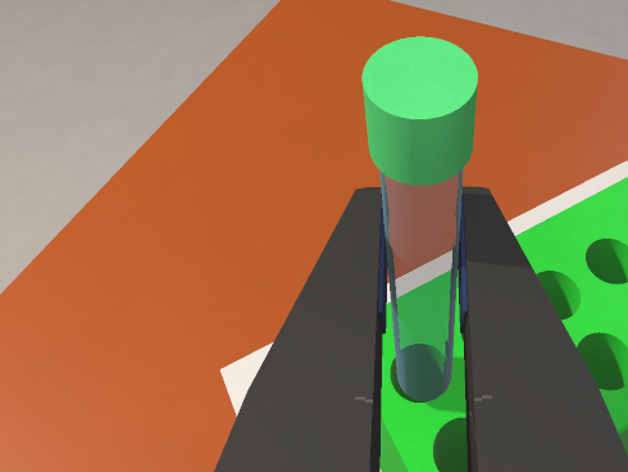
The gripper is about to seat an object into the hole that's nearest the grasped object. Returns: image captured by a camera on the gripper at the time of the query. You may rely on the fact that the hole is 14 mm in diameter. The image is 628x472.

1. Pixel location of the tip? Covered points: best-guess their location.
[424, 374]

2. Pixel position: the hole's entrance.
[419, 372]

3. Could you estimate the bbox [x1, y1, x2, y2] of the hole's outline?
[390, 343, 449, 402]

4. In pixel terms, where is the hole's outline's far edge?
[419, 343]

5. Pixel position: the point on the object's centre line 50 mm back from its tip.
[422, 263]

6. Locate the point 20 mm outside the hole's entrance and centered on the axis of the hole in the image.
[419, 330]

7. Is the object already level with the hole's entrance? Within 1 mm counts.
No

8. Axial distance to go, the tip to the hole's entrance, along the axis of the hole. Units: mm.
3.5 mm

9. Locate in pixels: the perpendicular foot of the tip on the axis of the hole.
[419, 365]

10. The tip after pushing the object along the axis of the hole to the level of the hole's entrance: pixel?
[424, 380]

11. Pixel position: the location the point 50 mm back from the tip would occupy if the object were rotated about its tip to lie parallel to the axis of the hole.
[424, 251]

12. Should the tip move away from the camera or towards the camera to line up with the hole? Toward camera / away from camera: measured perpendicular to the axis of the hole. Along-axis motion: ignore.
Away

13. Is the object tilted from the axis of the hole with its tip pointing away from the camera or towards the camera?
Away

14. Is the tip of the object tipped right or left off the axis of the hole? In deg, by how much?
0 degrees
